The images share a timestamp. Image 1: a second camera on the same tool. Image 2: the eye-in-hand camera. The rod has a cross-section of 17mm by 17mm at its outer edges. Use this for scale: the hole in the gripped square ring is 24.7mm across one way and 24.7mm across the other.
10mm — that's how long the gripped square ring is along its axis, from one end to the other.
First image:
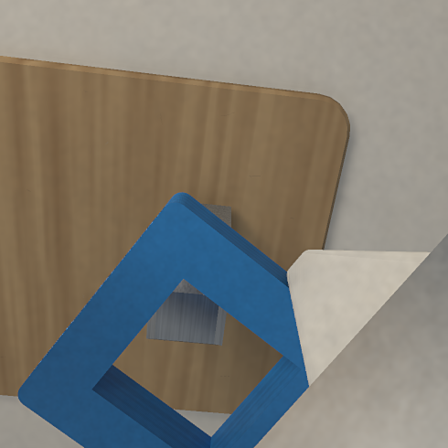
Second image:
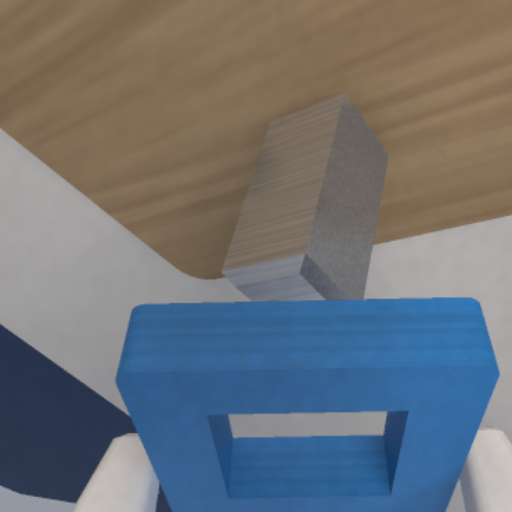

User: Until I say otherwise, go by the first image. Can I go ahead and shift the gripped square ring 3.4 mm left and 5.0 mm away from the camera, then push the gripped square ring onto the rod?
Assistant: No. Swing the gripped square ring's tail end 2.4° right and 16.4° away from the camera, pivoting on its leading end. Roll it 32.1° counterclockwise, as seen from its tail end. Then make that move, and push it straight on.
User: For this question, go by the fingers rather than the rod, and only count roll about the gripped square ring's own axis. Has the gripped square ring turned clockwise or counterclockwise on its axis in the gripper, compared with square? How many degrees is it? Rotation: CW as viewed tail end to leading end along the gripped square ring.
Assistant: 0.0°
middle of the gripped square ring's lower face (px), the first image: (200, 351)
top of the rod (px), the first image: (186, 317)
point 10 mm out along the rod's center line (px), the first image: (182, 350)
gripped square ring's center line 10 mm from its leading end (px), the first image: (196, 378)
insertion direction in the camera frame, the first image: [-0.01, -0.45, 0.89]
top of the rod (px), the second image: (289, 301)
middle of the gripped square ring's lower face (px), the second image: (307, 395)
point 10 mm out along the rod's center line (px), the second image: (275, 356)
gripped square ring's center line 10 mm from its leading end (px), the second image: (308, 457)
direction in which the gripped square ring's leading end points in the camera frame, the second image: [-0.01, -0.74, 0.68]
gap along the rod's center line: 15.2 mm
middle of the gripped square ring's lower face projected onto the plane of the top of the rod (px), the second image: (325, 308)
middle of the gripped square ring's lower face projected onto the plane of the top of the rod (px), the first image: (204, 300)
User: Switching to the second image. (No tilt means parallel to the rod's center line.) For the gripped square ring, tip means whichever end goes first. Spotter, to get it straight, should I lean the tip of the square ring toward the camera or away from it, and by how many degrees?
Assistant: Toward the camera, 12.6°
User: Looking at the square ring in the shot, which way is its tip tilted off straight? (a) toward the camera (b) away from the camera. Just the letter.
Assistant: b
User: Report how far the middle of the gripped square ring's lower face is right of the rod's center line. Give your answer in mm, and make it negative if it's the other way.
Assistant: 6.0
